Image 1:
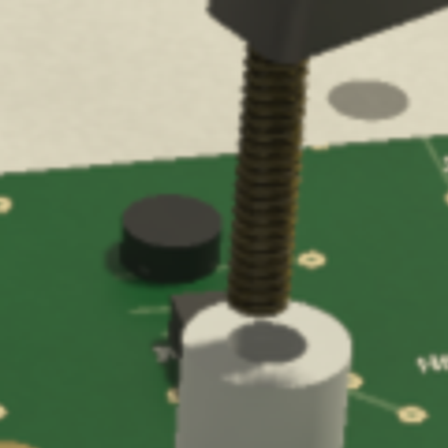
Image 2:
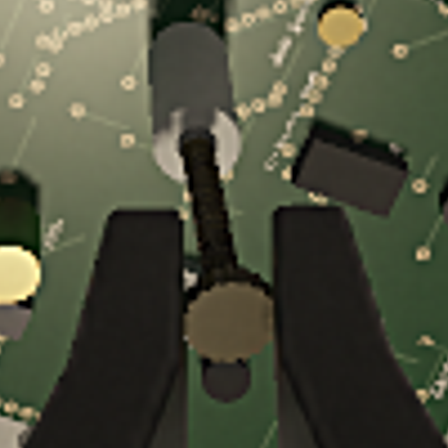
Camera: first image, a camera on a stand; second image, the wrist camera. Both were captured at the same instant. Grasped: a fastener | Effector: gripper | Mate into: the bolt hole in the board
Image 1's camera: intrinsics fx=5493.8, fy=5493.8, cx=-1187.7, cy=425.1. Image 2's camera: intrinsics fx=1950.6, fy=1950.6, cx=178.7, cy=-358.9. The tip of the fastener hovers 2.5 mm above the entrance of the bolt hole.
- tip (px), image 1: (257, 304)
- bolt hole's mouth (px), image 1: (267, 342)
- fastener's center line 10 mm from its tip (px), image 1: (272, 114)
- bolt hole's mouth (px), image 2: (197, 145)
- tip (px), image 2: (197, 151)
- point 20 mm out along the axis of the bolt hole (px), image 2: (212, 280)
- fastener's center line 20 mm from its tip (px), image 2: (226, 297)
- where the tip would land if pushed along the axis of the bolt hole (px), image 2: (196, 136)
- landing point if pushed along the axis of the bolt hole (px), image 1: (253, 349)

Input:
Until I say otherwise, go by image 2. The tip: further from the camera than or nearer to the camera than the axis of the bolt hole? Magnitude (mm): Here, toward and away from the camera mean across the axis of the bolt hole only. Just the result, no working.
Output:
nearer, 0.9 mm

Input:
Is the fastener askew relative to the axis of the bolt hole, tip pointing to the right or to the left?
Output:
left

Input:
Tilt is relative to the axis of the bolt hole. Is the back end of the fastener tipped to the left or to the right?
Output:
right

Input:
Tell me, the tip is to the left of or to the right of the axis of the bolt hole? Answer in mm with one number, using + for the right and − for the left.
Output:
0.0

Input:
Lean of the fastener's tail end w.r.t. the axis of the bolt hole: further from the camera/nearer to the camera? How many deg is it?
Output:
further, 2°

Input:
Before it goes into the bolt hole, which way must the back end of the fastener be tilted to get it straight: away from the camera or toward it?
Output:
The back end must be tilted 2° toward the camera.

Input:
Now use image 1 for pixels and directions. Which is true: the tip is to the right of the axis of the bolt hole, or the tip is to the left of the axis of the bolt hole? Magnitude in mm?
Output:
left, 0.6 mm
